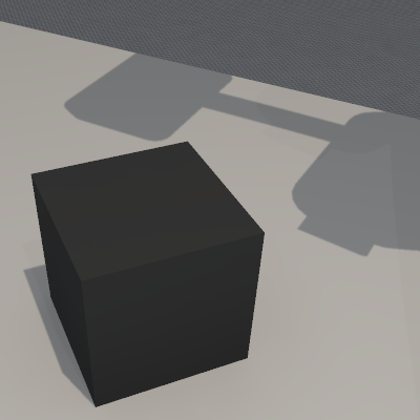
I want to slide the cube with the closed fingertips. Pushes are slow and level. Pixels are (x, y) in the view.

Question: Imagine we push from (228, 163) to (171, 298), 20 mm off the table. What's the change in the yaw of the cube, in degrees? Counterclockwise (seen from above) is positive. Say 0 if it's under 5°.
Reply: -13
